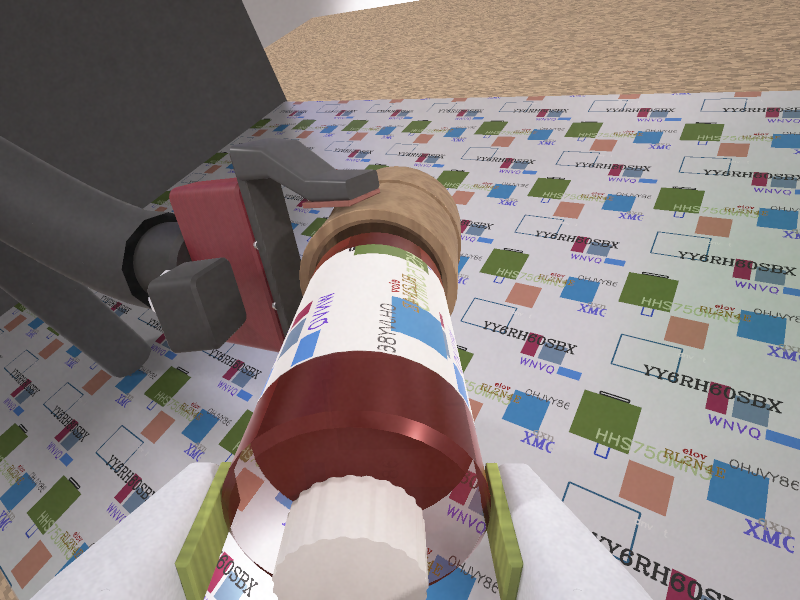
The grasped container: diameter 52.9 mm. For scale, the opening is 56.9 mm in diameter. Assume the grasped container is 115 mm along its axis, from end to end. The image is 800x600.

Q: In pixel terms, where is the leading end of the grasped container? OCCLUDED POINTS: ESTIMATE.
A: (377, 293)

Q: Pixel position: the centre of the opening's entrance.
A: (377, 287)

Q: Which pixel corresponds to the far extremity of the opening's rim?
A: (358, 338)

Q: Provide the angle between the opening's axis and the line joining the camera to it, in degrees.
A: 28 deg

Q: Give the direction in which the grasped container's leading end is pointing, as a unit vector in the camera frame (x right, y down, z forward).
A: [-0.01, -0.43, 0.90]

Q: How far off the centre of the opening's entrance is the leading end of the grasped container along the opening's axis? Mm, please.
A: 13 mm

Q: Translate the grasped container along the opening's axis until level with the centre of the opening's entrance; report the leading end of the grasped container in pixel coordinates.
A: (382, 280)

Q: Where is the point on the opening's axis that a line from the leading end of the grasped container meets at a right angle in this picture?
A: (371, 301)

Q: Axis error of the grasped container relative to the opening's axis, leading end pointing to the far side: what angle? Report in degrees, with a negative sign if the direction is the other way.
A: 4

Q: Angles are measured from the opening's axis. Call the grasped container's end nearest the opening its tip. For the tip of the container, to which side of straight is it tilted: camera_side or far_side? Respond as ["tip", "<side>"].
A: ["tip", "far_side"]

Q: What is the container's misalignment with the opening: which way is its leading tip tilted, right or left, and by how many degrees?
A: Left, 6 degrees

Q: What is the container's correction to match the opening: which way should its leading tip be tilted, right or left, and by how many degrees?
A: Right, 6 degrees

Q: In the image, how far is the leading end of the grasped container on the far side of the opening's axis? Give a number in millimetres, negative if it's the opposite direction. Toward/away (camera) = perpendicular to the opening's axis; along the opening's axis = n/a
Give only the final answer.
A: -4
